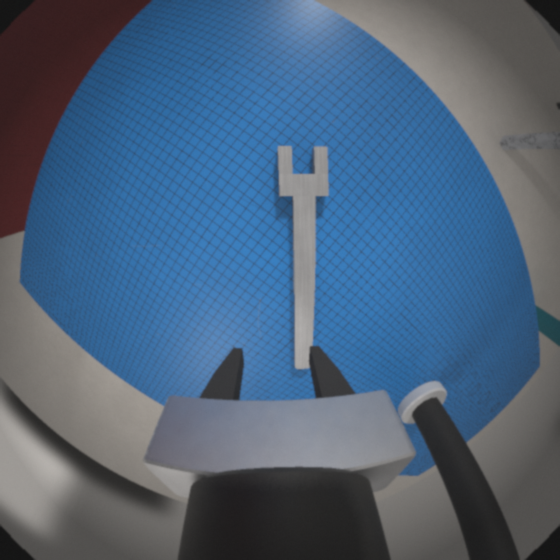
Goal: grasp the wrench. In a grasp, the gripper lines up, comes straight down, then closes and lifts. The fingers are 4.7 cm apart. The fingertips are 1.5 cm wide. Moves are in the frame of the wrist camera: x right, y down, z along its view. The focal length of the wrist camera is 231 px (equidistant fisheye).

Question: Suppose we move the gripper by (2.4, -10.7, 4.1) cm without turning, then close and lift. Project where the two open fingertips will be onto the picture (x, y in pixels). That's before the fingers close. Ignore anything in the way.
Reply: (277, 219) and (330, 219)

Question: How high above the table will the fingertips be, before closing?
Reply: 0.6 cm

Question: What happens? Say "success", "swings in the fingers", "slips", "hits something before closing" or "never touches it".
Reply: success
